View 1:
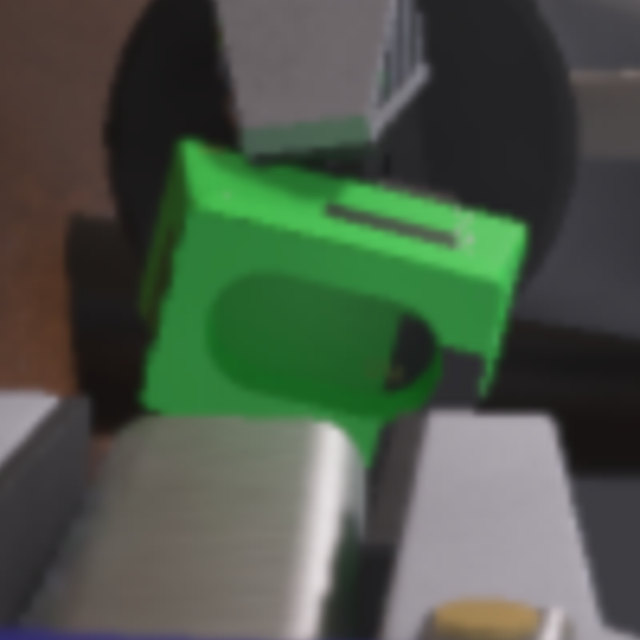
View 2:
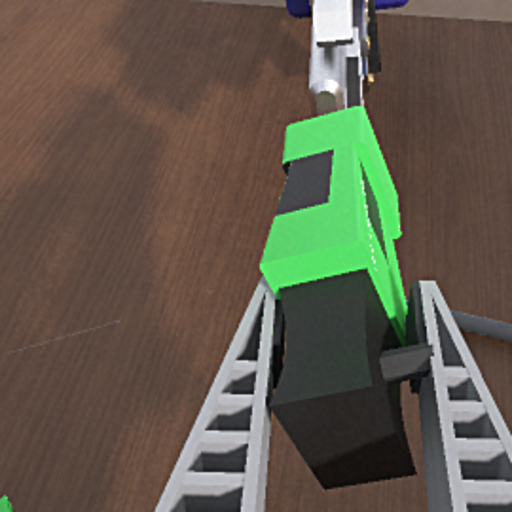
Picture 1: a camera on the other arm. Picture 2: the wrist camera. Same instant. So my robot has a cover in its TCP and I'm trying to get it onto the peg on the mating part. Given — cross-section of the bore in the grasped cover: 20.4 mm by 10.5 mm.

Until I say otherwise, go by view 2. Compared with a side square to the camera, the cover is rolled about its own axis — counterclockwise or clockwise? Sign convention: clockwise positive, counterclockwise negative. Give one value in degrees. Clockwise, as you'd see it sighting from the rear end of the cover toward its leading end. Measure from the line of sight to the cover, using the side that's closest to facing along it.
-17.8
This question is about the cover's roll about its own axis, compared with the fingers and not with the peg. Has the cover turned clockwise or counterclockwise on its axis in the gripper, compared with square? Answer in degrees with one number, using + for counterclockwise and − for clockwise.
20.9
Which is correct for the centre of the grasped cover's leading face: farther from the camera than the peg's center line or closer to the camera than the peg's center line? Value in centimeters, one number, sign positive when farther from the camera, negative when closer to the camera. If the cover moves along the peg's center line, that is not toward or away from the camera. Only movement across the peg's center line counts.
-0.62
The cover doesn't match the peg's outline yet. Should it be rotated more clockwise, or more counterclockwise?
It should be rotated more clockwise.
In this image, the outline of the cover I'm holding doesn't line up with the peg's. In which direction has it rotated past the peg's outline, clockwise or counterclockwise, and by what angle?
Counterclockwise, 11.9°.
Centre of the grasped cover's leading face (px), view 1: (323, 346)
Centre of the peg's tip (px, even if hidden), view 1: (235, 473)
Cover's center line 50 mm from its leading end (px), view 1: (333, 261)
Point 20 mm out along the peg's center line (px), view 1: (249, 416)
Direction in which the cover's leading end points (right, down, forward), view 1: [0.05, 0.09, -0.99]
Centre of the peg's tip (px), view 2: (328, 114)
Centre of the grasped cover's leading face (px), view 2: (343, 162)
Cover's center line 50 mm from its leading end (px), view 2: (345, 344)
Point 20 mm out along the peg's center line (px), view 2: (327, 161)
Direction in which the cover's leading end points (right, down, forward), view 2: [0.02, -0.59, 0.81]
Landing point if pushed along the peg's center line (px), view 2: (342, 94)
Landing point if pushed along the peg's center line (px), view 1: (315, 415)
